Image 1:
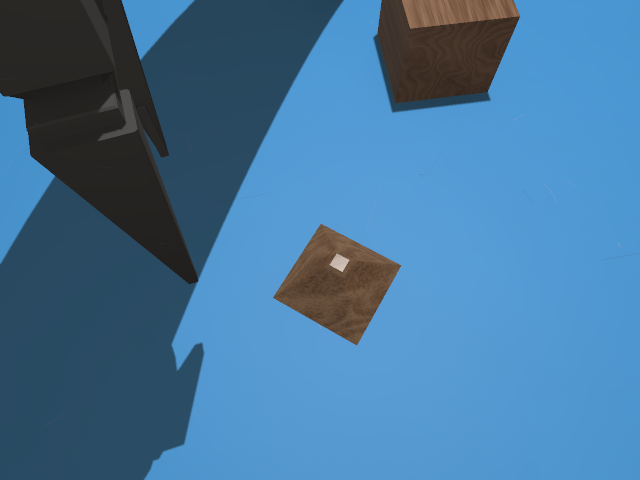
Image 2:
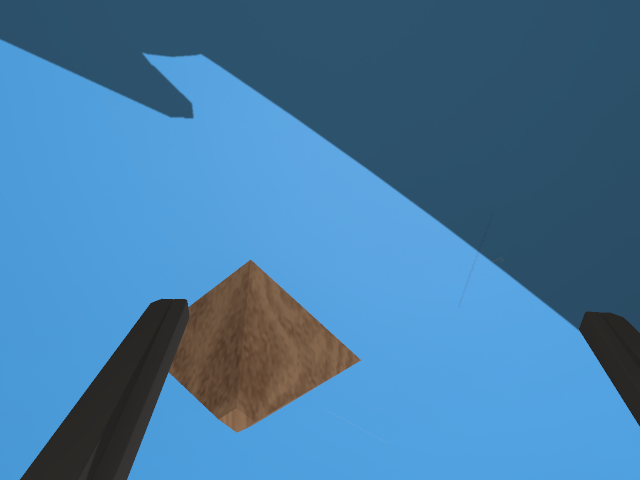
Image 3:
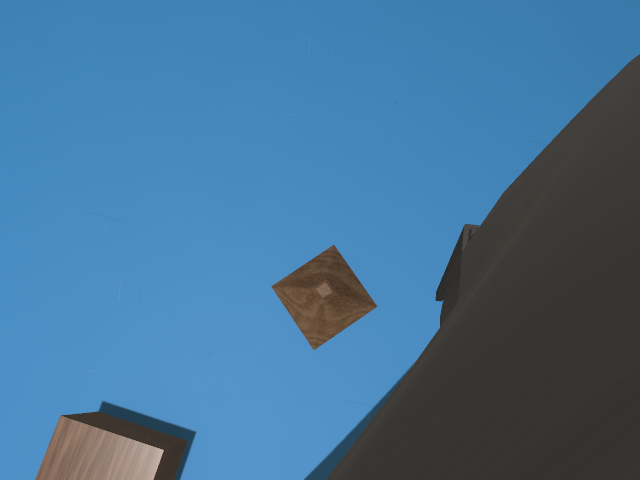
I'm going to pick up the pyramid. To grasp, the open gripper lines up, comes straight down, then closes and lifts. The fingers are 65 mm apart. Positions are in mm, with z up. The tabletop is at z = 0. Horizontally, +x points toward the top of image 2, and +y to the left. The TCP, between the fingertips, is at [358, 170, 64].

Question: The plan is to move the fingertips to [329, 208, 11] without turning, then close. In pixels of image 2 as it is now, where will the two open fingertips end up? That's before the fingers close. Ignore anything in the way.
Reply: [118, 269] and [343, 276]

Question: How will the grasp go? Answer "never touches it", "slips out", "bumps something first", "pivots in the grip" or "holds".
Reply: never touches it
